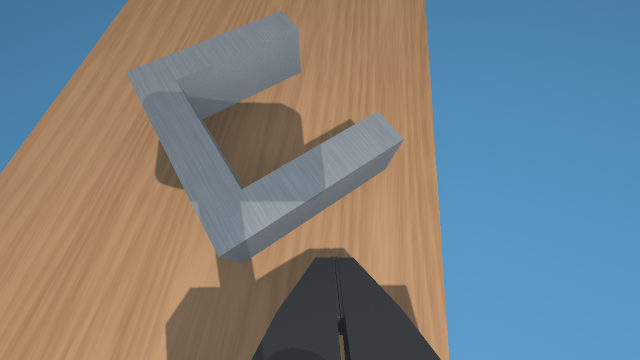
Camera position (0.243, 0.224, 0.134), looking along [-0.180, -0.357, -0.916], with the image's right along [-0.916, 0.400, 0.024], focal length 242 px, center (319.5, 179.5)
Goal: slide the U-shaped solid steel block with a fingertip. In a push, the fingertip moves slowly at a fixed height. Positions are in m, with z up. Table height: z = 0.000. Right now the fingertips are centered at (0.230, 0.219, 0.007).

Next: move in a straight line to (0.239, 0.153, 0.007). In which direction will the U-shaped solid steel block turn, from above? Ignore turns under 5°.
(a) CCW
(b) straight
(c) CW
b

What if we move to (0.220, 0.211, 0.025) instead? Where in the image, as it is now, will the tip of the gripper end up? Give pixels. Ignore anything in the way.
(348, 234)
